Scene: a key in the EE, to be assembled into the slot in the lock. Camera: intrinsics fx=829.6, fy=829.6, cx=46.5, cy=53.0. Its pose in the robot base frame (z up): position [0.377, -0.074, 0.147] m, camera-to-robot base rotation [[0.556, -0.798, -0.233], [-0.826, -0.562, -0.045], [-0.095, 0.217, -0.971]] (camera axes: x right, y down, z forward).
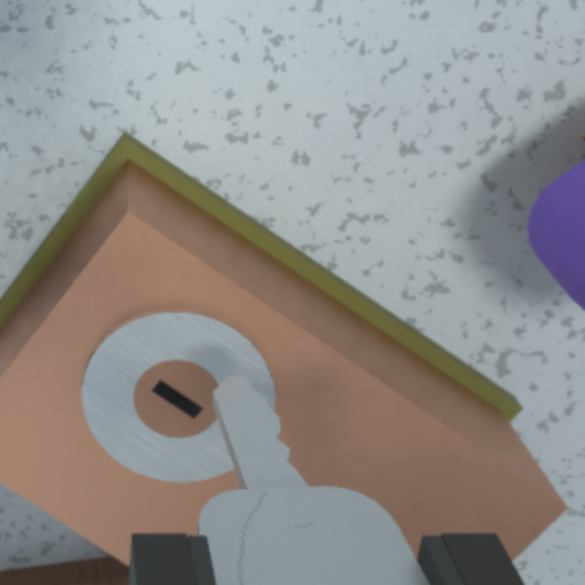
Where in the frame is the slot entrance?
(177, 399)
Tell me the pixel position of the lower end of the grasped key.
(235, 382)
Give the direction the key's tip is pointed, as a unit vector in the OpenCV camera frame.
[-0.05, -0.29, 0.96]
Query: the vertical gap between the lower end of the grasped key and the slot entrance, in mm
11.0
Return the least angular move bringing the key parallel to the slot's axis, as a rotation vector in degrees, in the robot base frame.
[-9, -1, 0]
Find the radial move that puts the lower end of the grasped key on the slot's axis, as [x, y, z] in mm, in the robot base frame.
[-13.0, -0.2, 0.0]
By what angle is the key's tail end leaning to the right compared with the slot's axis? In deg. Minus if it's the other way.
7
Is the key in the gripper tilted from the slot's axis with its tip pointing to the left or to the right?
left
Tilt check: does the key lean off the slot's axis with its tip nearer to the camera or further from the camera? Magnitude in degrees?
5 deg nearer
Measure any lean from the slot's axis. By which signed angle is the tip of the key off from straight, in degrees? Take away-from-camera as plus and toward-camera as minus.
-5°
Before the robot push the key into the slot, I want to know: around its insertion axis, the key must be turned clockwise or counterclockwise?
Clockwise
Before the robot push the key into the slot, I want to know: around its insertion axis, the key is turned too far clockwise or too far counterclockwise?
Too far counterclockwise
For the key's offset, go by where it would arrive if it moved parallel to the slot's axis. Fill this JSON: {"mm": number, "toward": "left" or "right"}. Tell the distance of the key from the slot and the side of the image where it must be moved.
{"mm": 8.9, "toward": "left"}
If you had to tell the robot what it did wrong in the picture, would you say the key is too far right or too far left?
I'd say it's too far right.
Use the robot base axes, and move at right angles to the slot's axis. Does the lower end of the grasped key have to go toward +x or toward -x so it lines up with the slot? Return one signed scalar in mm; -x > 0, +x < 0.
13.0
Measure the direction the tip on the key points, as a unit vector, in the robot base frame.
[-0.02, 0.16, -0.99]
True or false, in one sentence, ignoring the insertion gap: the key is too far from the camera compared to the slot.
False, it is not too far from the camera.
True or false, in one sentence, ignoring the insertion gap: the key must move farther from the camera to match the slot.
True, it must move farther from the camera.
